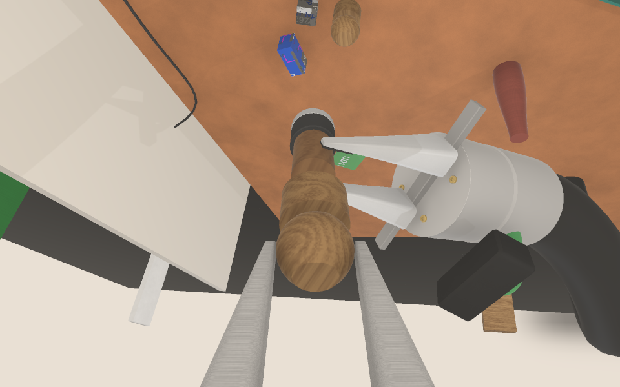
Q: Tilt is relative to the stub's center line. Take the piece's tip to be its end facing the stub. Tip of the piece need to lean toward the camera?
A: No
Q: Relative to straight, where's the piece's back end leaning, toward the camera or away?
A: It's leaning away from the camera.
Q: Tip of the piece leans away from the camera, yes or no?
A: No
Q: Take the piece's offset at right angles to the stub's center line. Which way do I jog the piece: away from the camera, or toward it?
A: away
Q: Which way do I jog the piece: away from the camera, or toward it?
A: away
